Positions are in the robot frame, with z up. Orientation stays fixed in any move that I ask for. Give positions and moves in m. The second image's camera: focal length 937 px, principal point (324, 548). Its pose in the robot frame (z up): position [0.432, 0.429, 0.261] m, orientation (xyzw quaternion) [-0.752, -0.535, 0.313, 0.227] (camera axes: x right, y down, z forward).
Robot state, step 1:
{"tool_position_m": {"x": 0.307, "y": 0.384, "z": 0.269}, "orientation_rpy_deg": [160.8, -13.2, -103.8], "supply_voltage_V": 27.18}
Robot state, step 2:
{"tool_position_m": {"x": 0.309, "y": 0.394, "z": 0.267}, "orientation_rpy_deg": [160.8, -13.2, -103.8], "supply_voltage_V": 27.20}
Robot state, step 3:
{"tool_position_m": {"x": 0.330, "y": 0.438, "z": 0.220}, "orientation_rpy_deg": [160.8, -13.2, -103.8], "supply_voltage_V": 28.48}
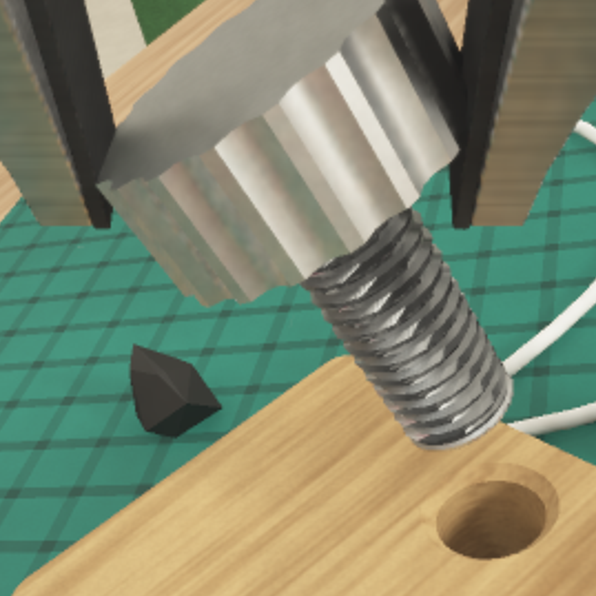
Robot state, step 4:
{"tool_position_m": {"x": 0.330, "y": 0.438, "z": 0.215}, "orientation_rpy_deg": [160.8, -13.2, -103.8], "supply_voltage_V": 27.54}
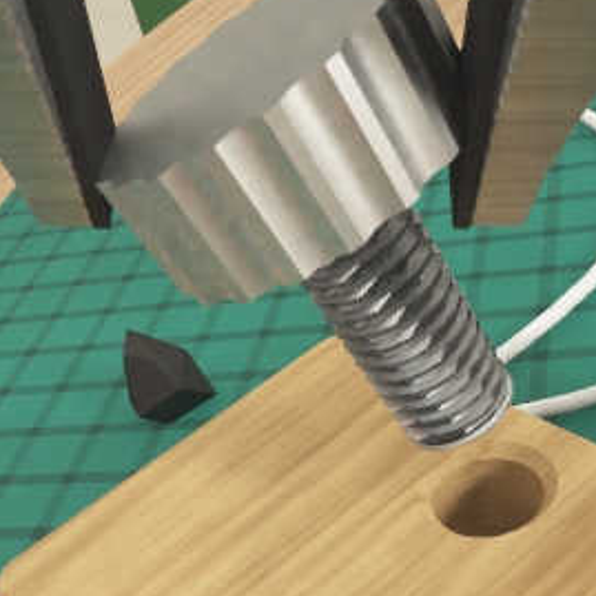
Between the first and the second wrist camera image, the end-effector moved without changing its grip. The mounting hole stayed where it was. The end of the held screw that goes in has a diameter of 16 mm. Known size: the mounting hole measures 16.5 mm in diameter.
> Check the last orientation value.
[160.8, -13.2, -103.8]
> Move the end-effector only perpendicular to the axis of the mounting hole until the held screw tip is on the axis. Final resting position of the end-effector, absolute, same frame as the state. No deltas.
{"x": 0.330, "y": 0.440, "z": 0.215}
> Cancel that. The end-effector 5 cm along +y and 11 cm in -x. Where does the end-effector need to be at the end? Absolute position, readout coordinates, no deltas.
{"x": 0.220, "y": 0.488, "z": 0.215}
